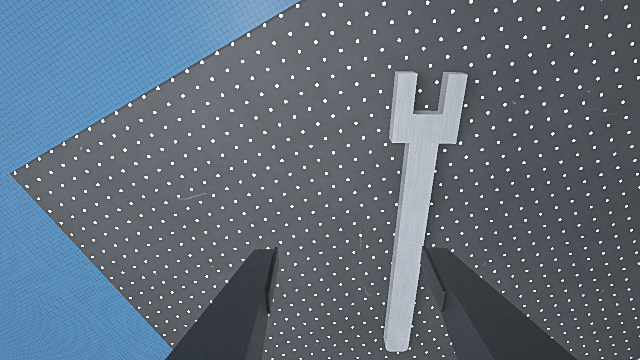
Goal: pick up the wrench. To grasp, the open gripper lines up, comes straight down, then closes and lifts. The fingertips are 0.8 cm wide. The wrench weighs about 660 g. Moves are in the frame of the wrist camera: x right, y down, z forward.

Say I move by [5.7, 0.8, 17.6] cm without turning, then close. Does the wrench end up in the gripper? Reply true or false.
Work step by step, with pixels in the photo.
Open fingertips: [368, 222] and [429, 221]
Their height above the table: 0.5 cm
Way in: clear.
The fingers overlap it by 0.8 cm from their tips.
Width at the pads: 2.1 cm
Once gripped, the pads press on it head-on.
Weight: about 660 g
Center of mass: [411, 219], 0.4 cm horizontally from the middle of where it's gripped
The pads can hold that.
Answer: true
